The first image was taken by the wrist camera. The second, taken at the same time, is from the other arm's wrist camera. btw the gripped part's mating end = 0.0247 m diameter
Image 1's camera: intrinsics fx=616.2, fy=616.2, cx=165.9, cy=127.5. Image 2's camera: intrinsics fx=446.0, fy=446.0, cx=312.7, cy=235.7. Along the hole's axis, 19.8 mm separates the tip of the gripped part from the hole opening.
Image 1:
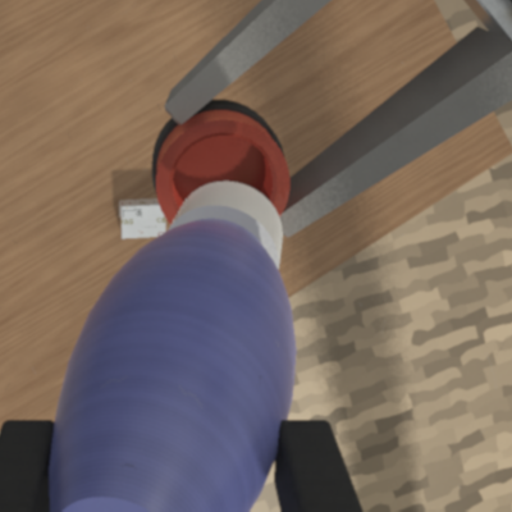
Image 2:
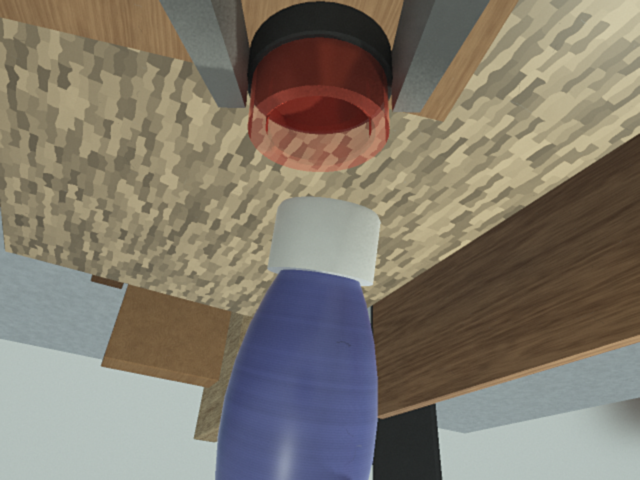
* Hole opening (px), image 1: (223, 185)
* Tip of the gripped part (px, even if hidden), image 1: (229, 229)
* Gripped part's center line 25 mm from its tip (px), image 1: (211, 282)
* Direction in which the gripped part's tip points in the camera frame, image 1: [0.23, -0.25, 0.94]
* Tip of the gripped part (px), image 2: (329, 212)
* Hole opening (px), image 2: (318, 134)
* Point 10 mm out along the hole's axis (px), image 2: (317, 169)
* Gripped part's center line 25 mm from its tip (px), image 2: (313, 317)
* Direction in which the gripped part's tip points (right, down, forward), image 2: [0.15, -0.97, 0.20]
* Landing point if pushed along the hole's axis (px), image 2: (330, 142)
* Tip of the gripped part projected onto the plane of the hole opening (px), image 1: (221, 201)
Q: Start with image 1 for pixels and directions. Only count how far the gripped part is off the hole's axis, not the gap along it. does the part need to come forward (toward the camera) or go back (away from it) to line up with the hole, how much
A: forward, 4.2 mm
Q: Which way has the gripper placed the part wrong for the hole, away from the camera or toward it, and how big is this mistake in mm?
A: Away from the camera, 4.2 mm.
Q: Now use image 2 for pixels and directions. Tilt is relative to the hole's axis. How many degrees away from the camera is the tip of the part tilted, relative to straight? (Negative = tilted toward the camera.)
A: -11.8°
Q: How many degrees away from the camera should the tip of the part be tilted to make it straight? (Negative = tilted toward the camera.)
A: 11.8°
